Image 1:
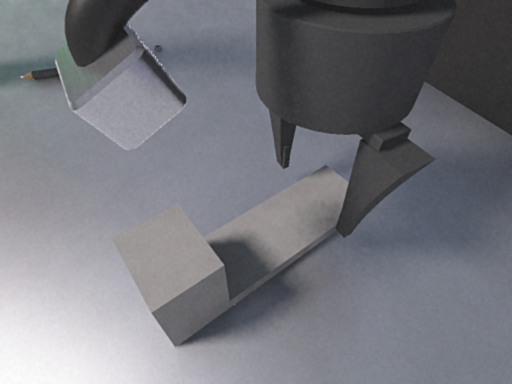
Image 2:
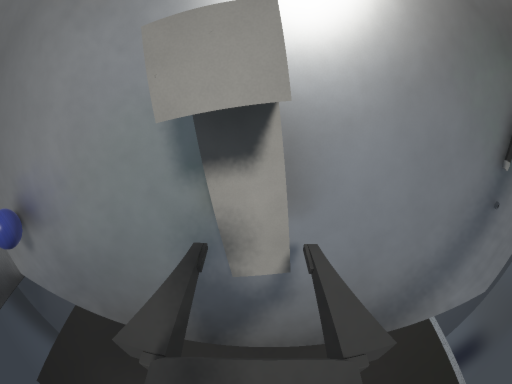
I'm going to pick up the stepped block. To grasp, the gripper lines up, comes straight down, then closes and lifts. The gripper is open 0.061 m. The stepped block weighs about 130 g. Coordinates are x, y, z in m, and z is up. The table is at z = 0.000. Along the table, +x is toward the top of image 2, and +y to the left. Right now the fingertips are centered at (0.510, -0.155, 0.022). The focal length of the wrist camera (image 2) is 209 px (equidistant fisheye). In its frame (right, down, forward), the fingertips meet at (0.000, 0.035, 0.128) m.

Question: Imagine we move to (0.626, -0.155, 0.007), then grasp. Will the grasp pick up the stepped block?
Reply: No
